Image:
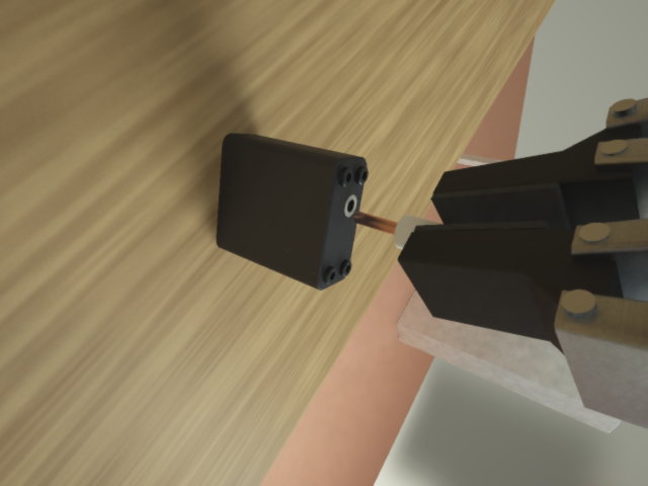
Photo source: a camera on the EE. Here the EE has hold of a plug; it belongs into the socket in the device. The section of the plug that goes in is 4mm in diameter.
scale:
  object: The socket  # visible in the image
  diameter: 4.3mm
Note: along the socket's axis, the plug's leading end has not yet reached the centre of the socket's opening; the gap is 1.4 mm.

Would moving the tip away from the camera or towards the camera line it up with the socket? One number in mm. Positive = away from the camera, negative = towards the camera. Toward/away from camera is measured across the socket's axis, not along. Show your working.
Tip at (356, 216), socket at (350, 205)
Gap along the axis ≈ 1.4 mm
Pushed straight in, it lands at (352, 215)
Its miss has a component of 4.8 px away from the camera
Scale that way ≈ 1.43 px/mm
Offset = 4.8 / 1.43 = 3.4 mm
Answer: -3.4
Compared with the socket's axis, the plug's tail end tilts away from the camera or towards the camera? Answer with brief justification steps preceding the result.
If it were straight, the plug would be seen about 64° from end-on
It's seen about 54° from end-on
Its tail end leans 64 - 54 = 10° towards the camera, so its tip points away from the camera
Answer: towards
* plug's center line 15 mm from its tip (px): (395, 228)
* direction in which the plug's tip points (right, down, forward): [-0.72, -0.28, 0.63]
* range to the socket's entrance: 12.8 cm
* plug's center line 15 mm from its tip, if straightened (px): (398, 229)
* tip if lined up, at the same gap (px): (354, 207)
